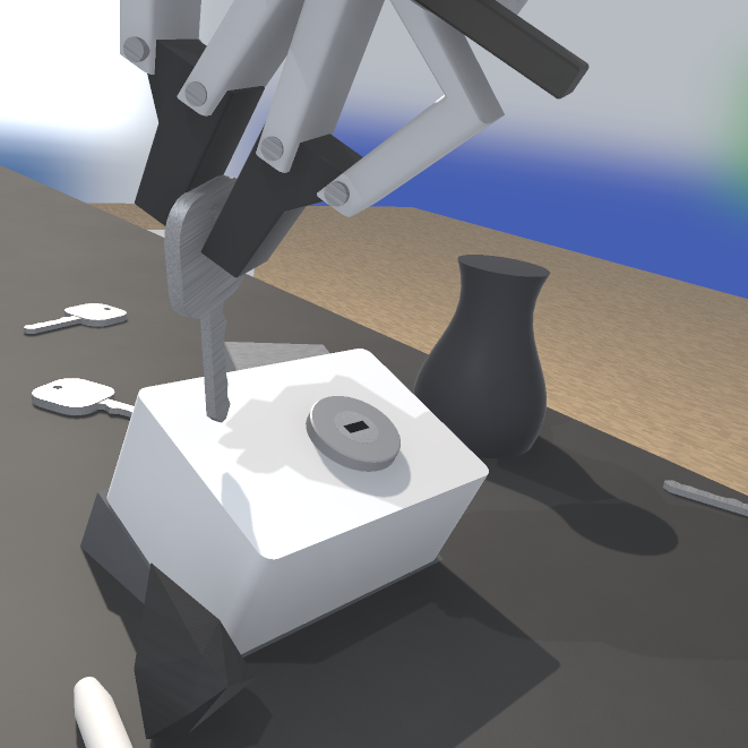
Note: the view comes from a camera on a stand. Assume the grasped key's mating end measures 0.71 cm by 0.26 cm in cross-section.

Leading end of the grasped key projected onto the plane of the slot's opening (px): (217, 425)

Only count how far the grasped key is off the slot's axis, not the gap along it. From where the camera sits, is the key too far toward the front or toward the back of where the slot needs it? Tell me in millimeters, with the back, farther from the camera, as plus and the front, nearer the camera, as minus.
-23.2 mm
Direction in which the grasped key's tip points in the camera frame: [-0.05, 0.84, 0.54]
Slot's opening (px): (356, 426)
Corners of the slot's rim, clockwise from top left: (343, 425), (362, 420), (369, 428), (350, 433)
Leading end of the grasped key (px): (219, 419)

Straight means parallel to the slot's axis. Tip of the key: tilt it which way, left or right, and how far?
18° to the left

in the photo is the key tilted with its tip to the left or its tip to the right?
right

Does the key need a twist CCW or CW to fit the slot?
It needs a 25° twist CW.

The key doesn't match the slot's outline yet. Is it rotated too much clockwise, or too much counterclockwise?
It's rotated too much counterclockwise.
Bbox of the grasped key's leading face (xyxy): [212, 415, 226, 422]
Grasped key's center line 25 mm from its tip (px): (214, 333)

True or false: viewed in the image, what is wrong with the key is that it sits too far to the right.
False

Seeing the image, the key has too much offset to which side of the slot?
The left
